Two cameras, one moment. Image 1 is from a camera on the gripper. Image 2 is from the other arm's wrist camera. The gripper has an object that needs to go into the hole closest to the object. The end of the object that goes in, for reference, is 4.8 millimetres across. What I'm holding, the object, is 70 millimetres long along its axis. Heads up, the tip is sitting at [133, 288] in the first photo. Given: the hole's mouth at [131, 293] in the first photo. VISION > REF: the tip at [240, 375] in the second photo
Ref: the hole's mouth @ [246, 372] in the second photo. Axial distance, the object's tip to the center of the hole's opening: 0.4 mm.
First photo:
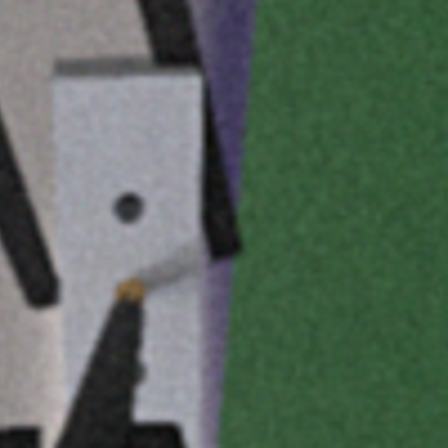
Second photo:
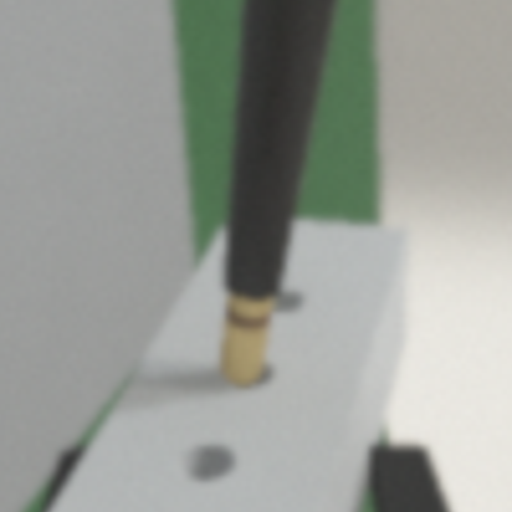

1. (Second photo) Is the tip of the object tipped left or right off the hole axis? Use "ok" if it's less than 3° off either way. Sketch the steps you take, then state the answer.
Tip at [240, 375]
30 mm back along its center line: [274, 119]
If it were straight, that would be at [227, 111]
The difference has a component of 46.0 px right
At about 10.47 px/mm, that's 46.0 / 10.47 = 4.4 mm
Its rear end leans asin(4.4 / 30) = 8° that way, so its tip points left
So: left
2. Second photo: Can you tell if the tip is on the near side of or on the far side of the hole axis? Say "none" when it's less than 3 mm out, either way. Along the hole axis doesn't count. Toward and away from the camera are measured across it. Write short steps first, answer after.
The second photo: tip at [240, 375], hole at [246, 372]
The first photo: tip at [133, 288], hole at [131, 293]
Let g be the gap along the axis, d the offset away from the second photo's camera, and s the offset to the right in the second photo
s ≈ -0.8 mm
In the second photo it looks -0.3 mm out along the axis: 0.84 g + 0.55 d = -0.3
In the first photo it looks -0.9 mm out along the axis: 0.41 g + 0.9 d + 0.16 s = -0.9
Solving: g = 0.3 mm, d = -1.0 mm
So: none
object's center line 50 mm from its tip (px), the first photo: [95, 438]
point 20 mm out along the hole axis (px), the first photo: [138, 345]
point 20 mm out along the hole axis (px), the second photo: [239, 204]
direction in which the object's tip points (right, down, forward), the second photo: [-0.10, 0.88, 0.47]
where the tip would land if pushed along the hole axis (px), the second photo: [240, 378]
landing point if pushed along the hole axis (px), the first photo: [133, 287]
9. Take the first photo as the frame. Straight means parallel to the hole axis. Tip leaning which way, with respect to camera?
Away from the camera.
